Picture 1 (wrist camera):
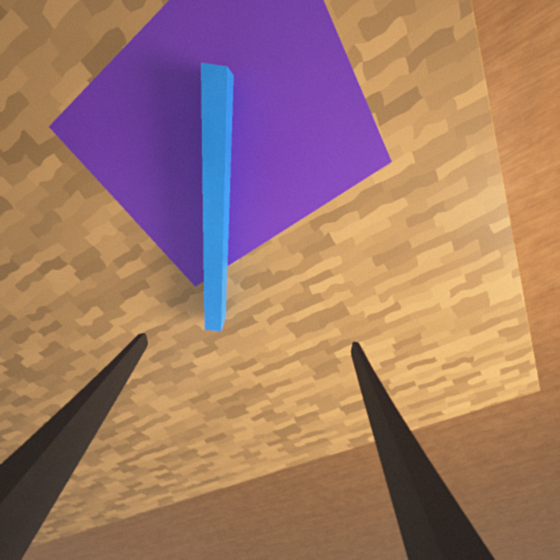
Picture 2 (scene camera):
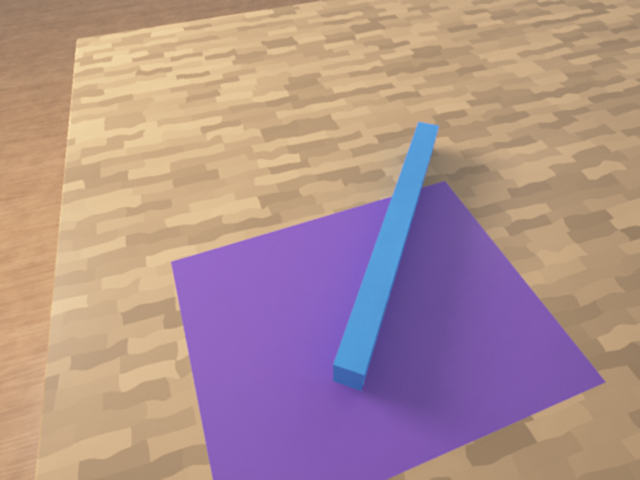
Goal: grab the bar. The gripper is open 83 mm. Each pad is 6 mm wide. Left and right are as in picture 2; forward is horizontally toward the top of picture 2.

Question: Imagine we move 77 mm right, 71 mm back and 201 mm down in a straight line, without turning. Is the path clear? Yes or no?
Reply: No
